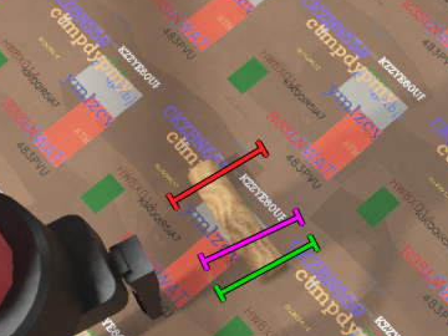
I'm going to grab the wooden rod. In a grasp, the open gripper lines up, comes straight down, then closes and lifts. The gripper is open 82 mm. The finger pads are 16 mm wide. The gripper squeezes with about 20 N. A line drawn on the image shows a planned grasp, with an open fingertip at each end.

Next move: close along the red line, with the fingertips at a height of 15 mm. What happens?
It's held firmly, and lifts cleanly.
